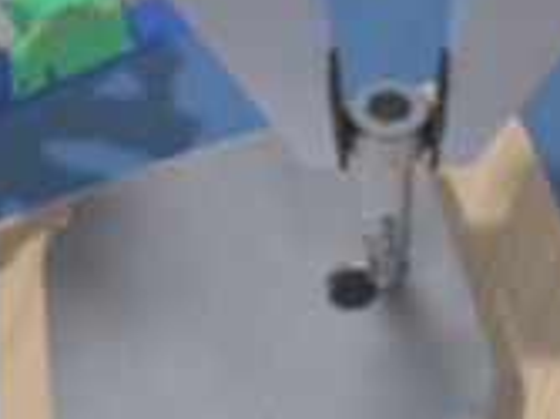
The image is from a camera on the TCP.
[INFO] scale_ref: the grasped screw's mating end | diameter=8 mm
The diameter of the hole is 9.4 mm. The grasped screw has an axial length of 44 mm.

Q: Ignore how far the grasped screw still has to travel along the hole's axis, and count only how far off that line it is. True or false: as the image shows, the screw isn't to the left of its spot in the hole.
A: True
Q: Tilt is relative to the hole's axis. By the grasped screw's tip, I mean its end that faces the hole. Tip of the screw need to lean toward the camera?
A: Yes
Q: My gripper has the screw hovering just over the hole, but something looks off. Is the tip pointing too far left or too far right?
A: Too far left.
